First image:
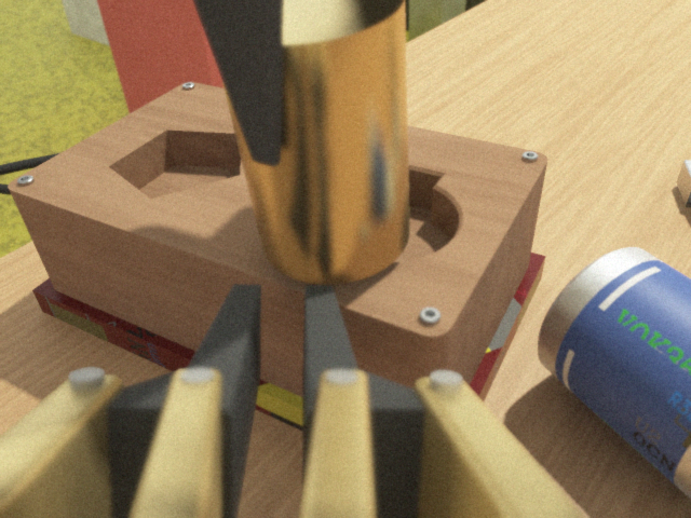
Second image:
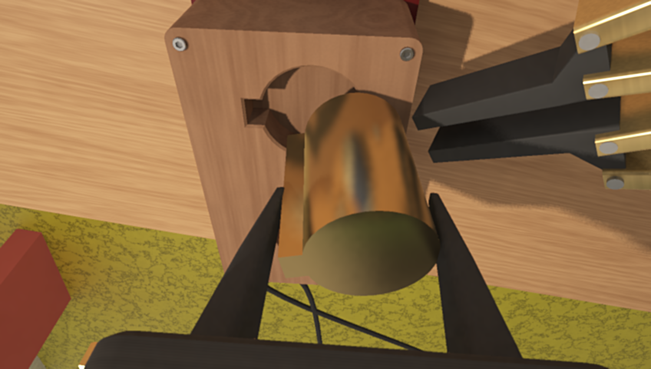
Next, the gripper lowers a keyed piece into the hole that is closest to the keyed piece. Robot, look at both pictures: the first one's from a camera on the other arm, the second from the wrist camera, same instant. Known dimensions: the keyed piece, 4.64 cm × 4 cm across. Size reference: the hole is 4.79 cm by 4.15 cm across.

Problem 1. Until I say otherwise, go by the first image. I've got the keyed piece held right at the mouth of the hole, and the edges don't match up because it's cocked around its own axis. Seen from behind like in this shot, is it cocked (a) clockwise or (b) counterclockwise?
b
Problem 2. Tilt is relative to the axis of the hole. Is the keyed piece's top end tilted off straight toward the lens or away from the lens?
Toward the lens, 3.6 degrees.
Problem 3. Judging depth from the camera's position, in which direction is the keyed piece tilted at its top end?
Toward the camera's position
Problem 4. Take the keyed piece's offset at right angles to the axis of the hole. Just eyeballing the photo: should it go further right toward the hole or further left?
It should go further right.
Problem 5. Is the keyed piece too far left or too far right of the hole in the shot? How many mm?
Left, 14.2 mm
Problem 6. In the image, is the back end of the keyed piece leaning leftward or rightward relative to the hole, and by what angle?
Leftward, 2.3°
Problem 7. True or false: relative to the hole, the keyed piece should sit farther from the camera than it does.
True
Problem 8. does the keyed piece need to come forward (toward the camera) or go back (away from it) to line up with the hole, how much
back, 11.8 mm
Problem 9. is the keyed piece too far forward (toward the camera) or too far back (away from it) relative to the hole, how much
too far forward, 11.8 mm
